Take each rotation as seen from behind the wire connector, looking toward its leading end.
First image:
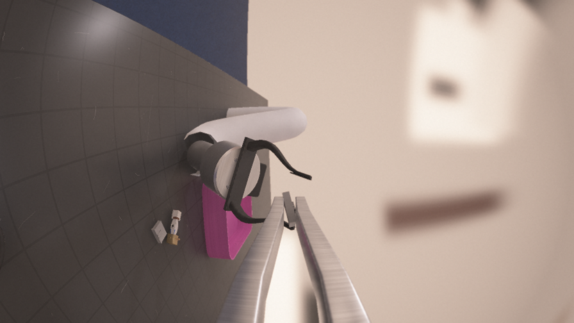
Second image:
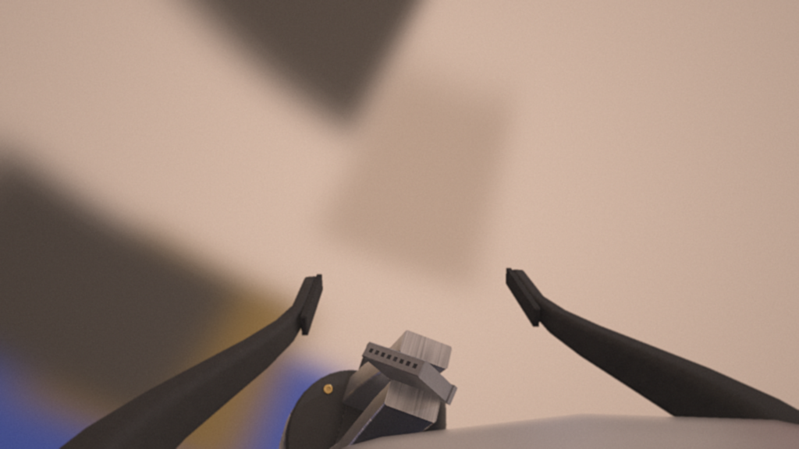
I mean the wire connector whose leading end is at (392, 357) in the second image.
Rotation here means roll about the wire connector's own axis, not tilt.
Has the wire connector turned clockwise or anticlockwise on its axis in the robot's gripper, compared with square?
Anticlockwise
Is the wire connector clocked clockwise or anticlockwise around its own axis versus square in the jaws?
Anticlockwise
